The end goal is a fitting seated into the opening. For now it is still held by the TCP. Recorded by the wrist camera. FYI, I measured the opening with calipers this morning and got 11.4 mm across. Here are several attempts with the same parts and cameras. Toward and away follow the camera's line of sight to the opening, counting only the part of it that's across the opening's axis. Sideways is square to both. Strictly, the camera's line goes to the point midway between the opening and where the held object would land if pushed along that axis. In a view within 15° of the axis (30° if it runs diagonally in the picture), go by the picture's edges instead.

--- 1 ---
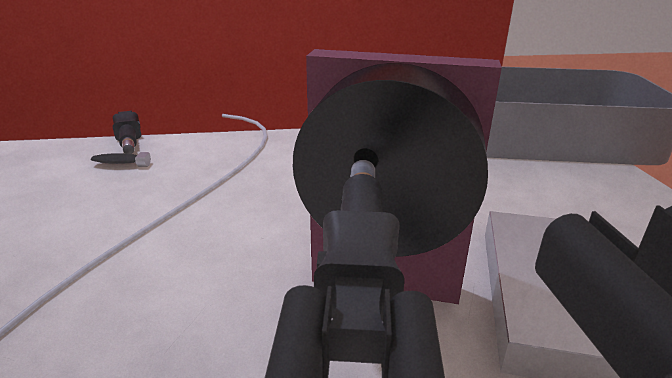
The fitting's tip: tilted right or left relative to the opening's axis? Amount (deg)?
left, 9°
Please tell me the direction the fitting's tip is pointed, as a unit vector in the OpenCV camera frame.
[0.06, -0.49, 0.87]

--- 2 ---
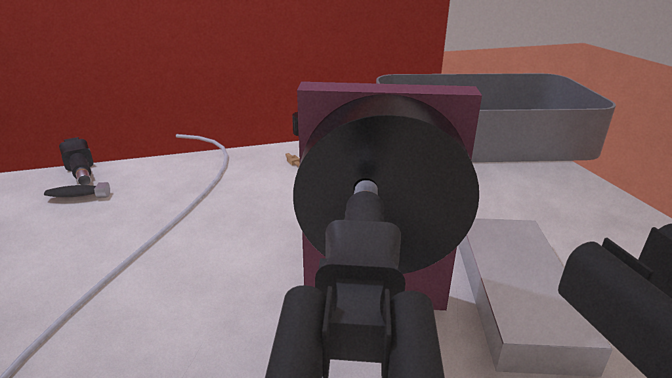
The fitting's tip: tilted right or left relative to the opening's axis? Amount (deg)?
right, 1°
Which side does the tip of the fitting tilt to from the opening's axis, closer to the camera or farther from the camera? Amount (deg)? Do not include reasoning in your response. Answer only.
farther, 6°
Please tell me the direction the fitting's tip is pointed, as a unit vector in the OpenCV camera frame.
[0.08, -0.39, 0.92]

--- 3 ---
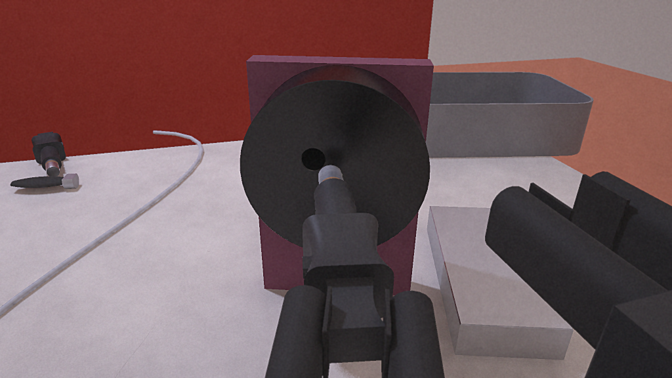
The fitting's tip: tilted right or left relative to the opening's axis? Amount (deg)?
left, 8°
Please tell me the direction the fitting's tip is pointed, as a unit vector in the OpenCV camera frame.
[-0.08, -0.46, 0.88]

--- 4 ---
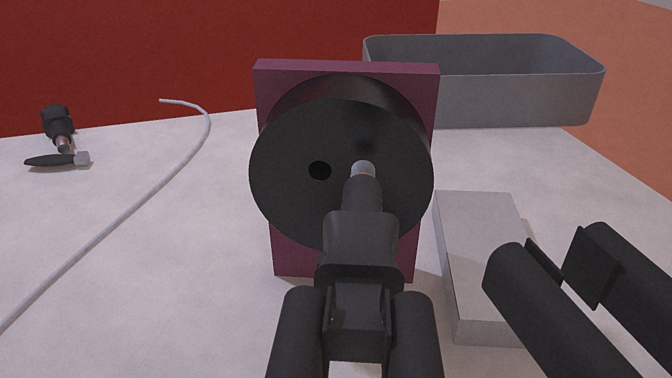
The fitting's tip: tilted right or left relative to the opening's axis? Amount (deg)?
0°
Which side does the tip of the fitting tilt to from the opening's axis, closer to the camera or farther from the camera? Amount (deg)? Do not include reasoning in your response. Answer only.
farther, 6°
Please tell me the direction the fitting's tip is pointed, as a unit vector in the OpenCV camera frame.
[0.06, -0.49, 0.87]

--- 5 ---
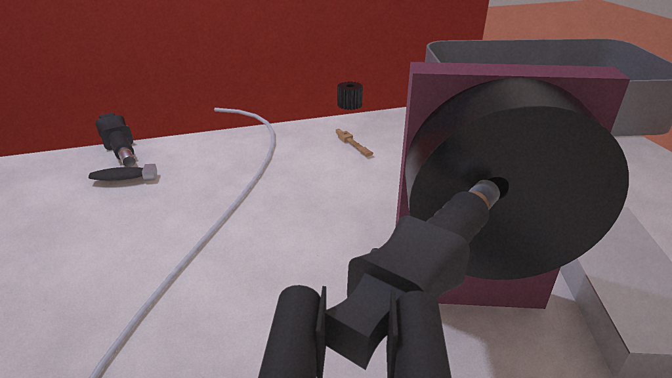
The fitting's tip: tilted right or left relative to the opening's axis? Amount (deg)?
right, 27°
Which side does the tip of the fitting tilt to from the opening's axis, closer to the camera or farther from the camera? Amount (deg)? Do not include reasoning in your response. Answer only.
farther, 20°
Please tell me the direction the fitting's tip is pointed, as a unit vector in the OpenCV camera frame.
[0.59, -0.38, 0.71]

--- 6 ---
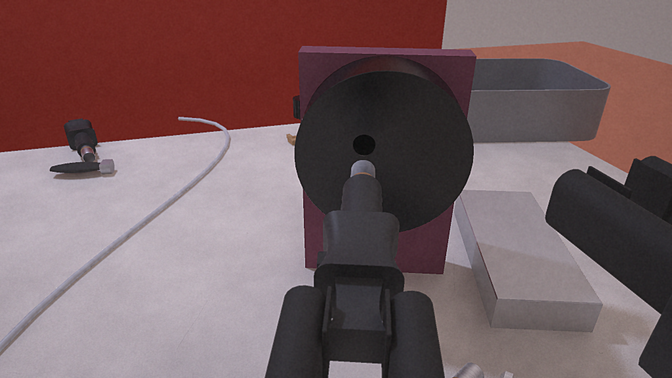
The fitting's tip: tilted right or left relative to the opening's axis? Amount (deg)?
0°
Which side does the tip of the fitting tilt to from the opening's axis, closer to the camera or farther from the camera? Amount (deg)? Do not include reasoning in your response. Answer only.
0°
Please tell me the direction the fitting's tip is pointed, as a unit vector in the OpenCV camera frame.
[0.06, -0.49, 0.87]

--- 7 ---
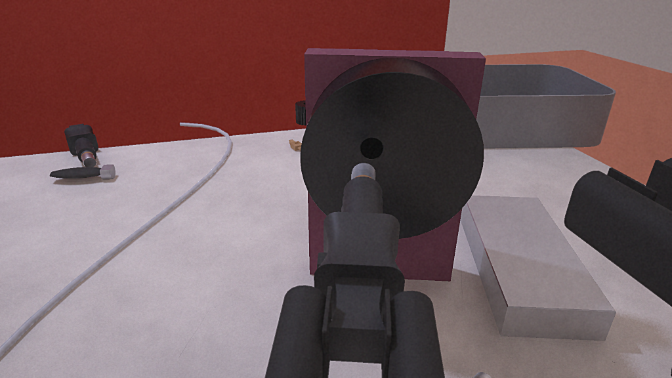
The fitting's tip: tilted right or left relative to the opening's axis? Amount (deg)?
0°
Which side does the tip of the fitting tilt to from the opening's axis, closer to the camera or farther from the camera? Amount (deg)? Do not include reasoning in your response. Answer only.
0°
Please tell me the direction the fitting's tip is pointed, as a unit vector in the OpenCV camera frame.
[0.07, -0.47, 0.88]

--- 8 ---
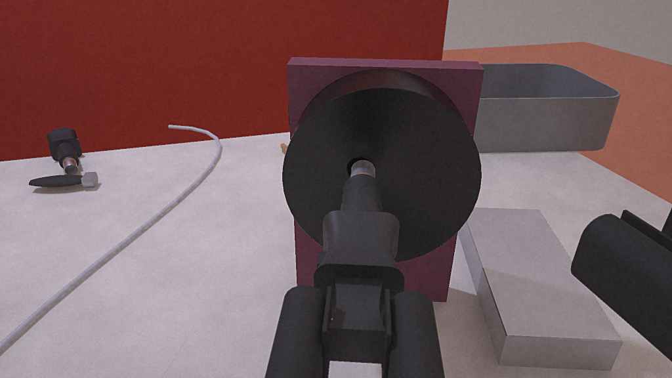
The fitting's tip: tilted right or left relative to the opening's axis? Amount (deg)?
0°
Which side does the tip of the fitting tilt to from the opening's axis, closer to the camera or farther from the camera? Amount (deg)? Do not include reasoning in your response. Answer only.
0°
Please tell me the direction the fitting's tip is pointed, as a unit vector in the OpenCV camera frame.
[0.06, -0.49, 0.87]
